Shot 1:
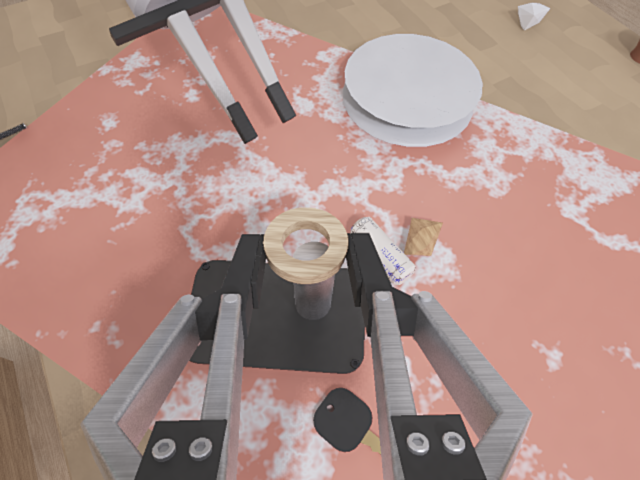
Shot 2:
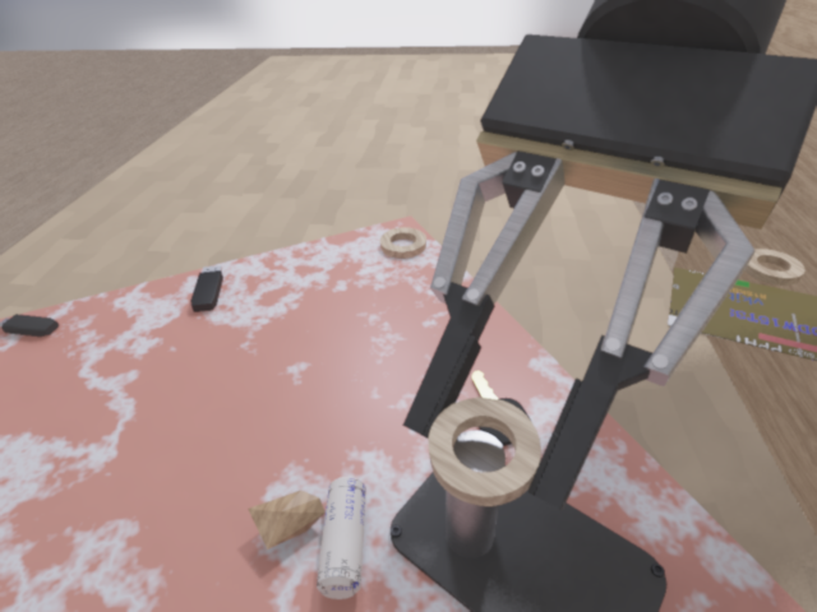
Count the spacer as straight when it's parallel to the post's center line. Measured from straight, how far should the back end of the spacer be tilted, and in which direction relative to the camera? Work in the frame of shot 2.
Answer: 5°, away from the camera
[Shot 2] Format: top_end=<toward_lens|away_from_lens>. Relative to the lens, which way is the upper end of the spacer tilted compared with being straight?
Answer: top_end=toward_lens
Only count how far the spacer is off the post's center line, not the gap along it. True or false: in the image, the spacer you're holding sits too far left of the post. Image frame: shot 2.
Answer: False
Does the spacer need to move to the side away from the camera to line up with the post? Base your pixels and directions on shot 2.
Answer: Yes
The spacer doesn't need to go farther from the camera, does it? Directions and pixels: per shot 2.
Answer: Yes, it does.
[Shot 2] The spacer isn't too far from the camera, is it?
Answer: No, it isn't.
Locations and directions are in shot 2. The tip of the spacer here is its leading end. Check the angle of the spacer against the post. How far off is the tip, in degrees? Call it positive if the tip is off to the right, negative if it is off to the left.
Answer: +3°
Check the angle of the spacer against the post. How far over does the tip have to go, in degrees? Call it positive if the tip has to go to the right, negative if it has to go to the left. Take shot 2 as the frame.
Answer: -3°
